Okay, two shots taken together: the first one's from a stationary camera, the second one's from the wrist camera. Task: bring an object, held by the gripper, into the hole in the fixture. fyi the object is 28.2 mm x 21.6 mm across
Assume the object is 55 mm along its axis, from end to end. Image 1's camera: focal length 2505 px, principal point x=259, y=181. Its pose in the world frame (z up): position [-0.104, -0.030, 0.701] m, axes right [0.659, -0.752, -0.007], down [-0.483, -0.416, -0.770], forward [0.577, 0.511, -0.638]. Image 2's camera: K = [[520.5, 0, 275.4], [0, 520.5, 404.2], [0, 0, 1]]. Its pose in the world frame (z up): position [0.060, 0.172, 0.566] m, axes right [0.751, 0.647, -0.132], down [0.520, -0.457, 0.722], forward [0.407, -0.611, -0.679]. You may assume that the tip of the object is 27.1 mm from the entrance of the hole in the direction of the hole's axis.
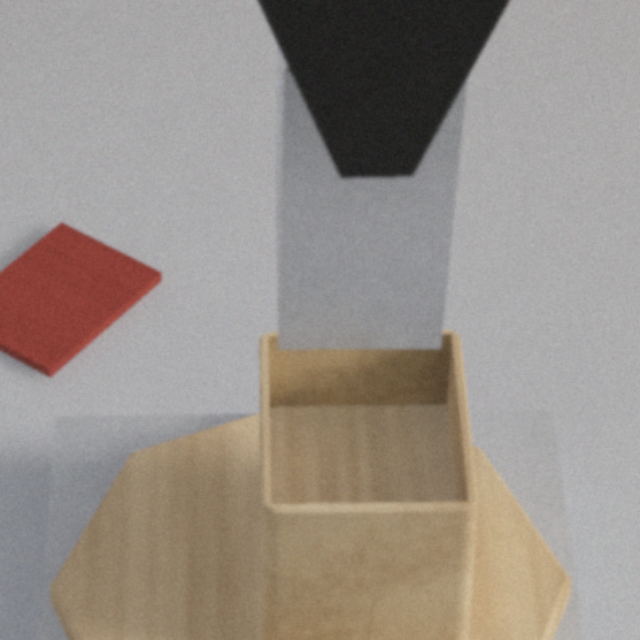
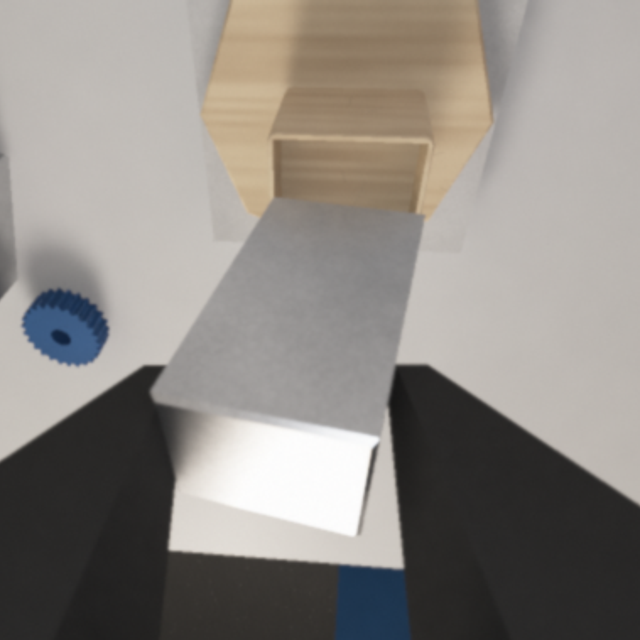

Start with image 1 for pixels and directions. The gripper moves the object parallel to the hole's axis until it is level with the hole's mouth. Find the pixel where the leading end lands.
x=352, y=411
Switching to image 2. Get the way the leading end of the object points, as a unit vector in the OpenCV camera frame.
[0.28, -0.71, 0.65]
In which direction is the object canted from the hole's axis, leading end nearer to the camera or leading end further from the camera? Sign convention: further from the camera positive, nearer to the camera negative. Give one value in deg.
-1
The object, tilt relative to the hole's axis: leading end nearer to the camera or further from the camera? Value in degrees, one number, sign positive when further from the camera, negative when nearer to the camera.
-1
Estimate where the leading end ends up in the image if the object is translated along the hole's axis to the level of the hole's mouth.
x=348, y=194
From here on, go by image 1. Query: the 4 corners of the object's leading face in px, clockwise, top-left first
x=281, y=198, x=423, y=197, x=433, y=347, x=284, y=348
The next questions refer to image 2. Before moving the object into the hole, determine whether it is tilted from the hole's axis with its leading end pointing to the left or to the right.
right
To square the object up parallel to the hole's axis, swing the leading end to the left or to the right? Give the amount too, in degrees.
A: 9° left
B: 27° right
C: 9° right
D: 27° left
A
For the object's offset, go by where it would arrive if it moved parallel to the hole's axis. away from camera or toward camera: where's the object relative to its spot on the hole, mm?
toward camera, 1.8 mm
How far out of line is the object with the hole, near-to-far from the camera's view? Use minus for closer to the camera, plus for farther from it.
-1.8 mm
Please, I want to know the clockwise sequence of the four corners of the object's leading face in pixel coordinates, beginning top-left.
x=278, y=199, x=420, y=216, x=403, y=306, x=280, y=288
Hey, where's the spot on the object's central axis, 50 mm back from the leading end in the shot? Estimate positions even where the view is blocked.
x=271, y=446
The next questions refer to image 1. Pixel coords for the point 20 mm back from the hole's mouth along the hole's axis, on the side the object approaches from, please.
x=367, y=313
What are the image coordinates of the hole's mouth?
x=364, y=415
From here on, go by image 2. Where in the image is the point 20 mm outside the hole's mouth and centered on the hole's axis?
x=340, y=245
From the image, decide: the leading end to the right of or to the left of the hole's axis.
right
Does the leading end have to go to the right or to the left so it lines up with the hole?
left
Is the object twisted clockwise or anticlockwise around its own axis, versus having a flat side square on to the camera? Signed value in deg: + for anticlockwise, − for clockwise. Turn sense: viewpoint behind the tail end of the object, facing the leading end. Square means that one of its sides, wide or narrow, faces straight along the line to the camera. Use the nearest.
14
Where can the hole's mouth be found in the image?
x=344, y=202
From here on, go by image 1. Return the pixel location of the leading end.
x=355, y=271
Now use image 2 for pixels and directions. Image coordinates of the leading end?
x=343, y=255
